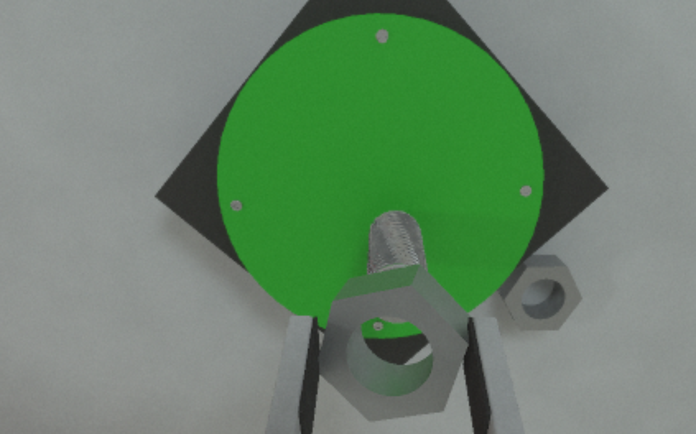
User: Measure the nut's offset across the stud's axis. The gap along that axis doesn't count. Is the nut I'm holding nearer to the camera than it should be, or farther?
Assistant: It's nearer than it should be.
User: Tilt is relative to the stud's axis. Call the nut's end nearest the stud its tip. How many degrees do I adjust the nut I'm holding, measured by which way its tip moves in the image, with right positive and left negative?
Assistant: -9°
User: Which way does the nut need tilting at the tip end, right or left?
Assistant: Left
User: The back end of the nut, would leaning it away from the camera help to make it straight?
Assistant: Yes
